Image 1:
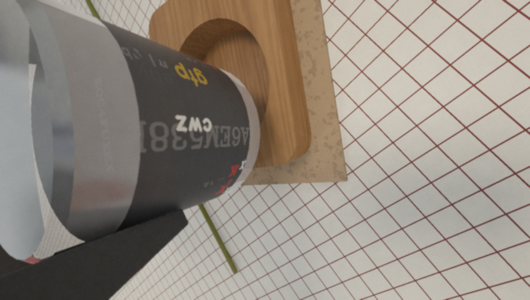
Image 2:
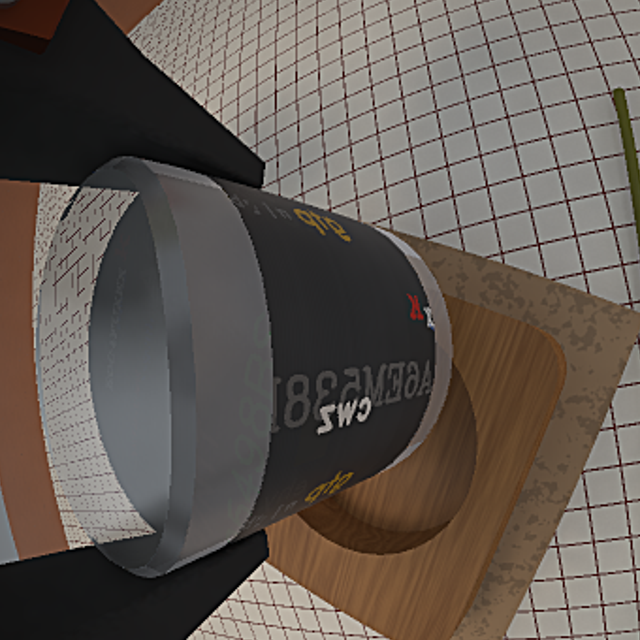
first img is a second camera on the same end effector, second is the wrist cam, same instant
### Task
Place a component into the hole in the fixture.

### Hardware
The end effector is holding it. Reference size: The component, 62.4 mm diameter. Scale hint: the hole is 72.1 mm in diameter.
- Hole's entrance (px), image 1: [213, 90]
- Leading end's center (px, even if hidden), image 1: [207, 133]
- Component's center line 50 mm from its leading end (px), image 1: [86, 132]
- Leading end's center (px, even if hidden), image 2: [341, 350]
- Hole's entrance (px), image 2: [355, 435]
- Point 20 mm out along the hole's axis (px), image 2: [313, 447]
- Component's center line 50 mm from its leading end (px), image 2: [165, 364]
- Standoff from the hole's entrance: 13.4 mm
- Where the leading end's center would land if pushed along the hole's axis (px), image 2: [368, 350]
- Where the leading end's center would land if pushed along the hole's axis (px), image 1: [226, 132]

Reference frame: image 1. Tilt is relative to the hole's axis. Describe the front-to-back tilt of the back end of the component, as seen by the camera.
Leaning toward the camera

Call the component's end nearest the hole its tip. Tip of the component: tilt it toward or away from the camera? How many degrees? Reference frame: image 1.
Toward, 3°

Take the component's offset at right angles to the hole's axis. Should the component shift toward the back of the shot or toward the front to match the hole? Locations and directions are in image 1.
Toward the back

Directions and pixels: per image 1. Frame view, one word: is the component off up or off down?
down

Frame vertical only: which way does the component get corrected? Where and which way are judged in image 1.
Toward the top

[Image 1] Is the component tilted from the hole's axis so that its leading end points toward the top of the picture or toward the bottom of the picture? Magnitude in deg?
Down, 5°

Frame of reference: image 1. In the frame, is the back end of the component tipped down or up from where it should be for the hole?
up
